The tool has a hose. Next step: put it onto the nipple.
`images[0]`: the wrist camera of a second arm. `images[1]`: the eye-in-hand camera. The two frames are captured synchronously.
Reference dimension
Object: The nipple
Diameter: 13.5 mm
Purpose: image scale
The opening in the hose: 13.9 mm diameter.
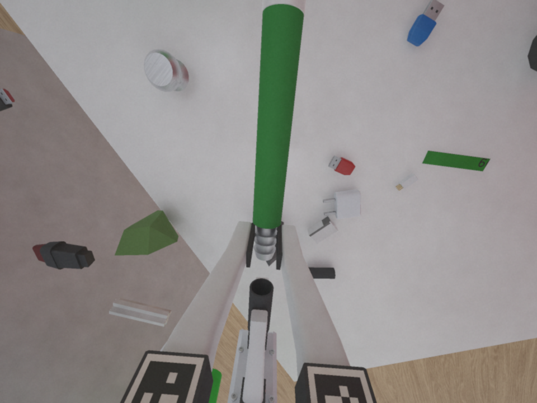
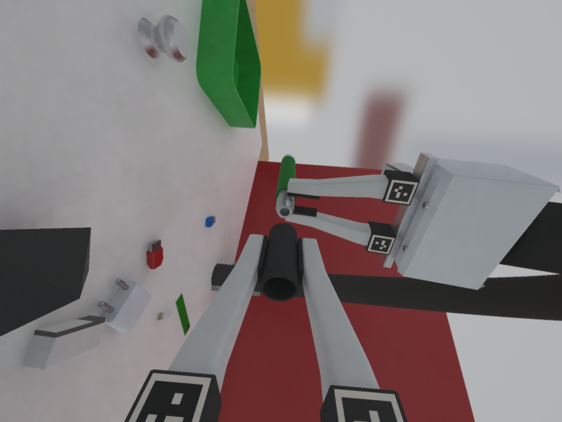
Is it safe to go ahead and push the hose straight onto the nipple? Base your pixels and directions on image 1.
Yes. It's lined up and straight, so guide it straight on.
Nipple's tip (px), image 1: (264, 255)
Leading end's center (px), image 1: (261, 286)
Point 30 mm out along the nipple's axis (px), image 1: (261, 291)
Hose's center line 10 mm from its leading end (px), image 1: (260, 297)
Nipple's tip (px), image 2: (284, 212)
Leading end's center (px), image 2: (283, 234)
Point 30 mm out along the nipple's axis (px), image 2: (282, 238)
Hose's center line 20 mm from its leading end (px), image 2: (281, 257)
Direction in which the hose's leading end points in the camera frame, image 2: [0.05, -0.50, 0.86]
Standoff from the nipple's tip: 25.9 mm
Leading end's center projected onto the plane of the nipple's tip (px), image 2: (284, 212)
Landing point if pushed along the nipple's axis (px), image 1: (264, 255)

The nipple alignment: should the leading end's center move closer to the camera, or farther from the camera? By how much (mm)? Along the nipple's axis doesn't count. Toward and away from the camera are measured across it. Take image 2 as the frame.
0.0 mm

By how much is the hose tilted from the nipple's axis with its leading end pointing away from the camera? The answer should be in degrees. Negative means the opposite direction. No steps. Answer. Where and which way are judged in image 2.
0

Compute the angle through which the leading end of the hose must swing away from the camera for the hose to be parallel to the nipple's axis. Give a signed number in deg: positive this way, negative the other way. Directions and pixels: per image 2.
0
